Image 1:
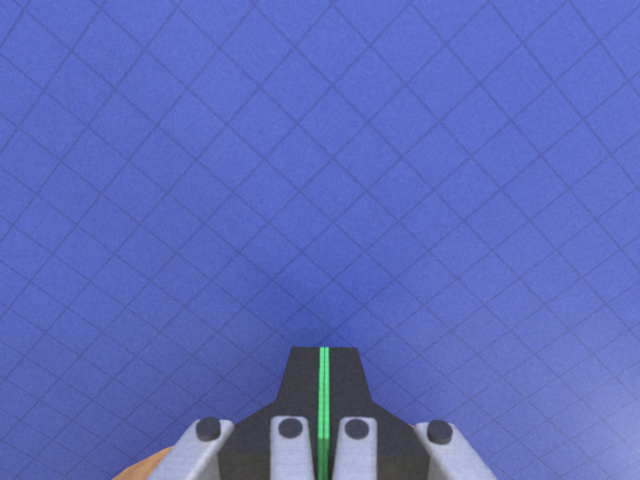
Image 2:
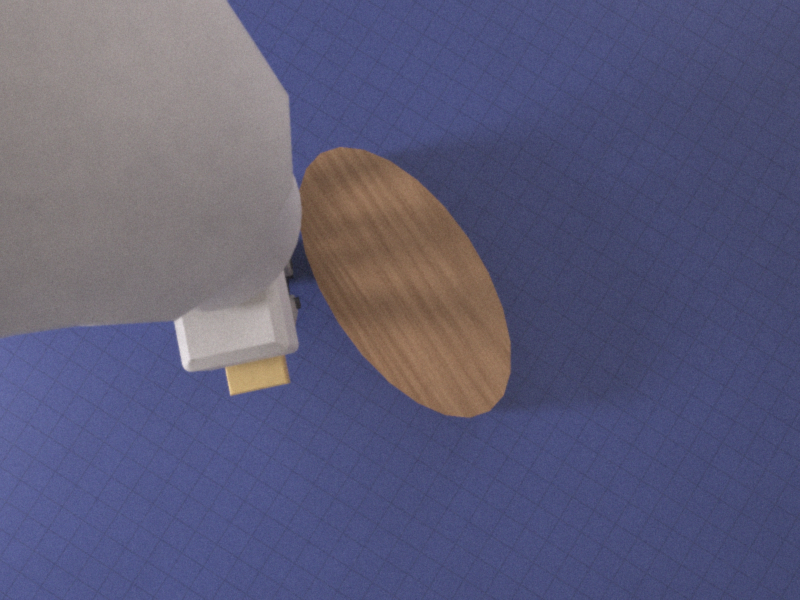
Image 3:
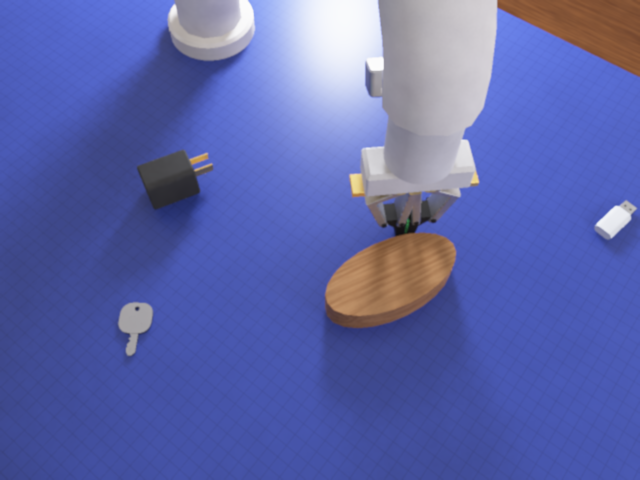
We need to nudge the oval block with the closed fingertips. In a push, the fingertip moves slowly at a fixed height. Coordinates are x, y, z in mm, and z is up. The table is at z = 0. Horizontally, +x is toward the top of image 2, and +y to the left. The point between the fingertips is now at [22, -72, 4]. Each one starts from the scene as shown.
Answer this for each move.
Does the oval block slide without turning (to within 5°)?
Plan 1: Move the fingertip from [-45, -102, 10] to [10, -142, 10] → No
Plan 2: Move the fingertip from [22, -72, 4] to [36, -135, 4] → No
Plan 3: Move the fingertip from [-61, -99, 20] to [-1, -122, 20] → Yes
